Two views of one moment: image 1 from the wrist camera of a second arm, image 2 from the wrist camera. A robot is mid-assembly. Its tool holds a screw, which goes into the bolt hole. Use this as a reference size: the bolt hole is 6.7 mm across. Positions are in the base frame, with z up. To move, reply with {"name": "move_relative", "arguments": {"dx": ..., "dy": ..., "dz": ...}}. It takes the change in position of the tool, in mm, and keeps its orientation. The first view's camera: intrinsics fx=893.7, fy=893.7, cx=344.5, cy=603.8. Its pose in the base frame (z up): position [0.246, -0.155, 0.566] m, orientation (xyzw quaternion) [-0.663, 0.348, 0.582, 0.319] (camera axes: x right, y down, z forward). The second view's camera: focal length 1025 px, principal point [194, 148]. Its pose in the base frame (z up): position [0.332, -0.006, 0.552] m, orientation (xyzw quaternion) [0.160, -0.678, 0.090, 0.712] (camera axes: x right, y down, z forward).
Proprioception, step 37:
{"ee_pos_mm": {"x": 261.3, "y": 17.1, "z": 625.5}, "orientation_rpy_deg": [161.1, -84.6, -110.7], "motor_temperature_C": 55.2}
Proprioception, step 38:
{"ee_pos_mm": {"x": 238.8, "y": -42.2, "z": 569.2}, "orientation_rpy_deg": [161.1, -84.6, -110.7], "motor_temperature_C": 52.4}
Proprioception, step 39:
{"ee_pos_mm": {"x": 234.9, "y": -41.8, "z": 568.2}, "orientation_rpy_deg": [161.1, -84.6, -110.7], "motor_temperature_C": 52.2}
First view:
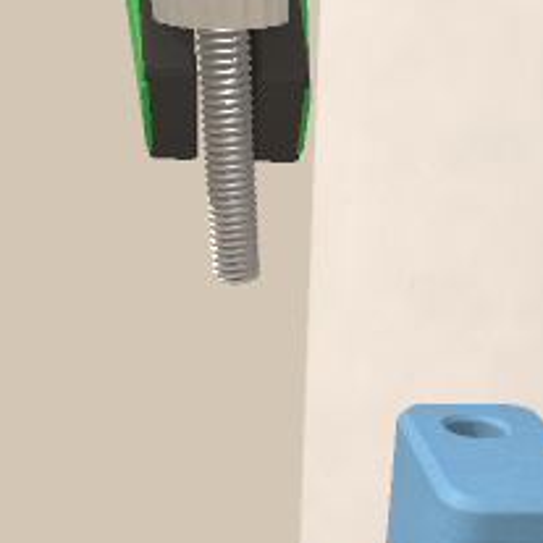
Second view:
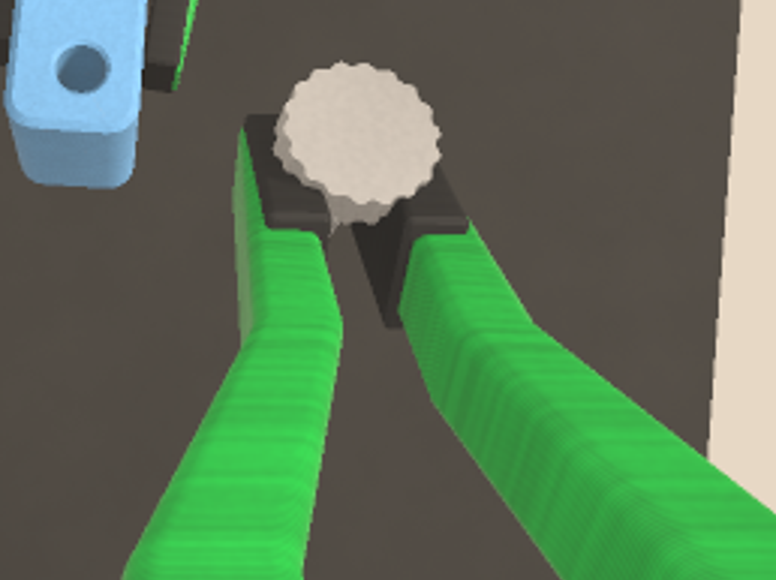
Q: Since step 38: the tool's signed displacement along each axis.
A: {"x": -3.9, "y": 0.4, "z": -1.0}
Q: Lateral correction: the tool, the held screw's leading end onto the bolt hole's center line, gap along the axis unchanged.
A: {"name": "move_relative", "arguments": {"dx": 1.7, "dy": -25.1, "dz": -26.8}}
